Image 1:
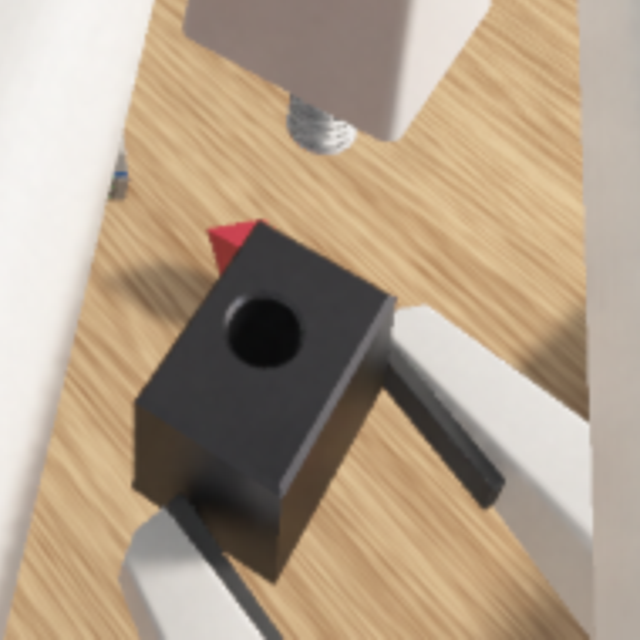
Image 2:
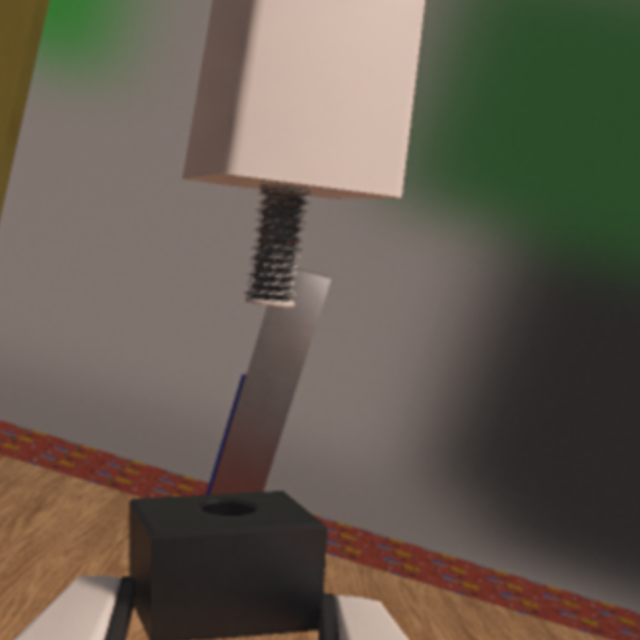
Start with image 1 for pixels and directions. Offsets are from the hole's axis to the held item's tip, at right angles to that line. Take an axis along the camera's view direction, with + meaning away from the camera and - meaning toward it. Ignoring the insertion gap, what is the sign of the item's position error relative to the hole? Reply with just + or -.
+

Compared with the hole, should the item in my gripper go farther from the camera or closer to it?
It should go closer to the camera.

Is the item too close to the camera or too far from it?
Too far

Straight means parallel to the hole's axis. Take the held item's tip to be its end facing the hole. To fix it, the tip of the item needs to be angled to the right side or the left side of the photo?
It needs to be angled to the right side.

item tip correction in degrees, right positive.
3

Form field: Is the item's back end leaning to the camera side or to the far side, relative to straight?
The back end leans 5° to the far side.

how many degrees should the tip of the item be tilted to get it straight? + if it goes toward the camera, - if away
-5°

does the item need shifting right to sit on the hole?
no
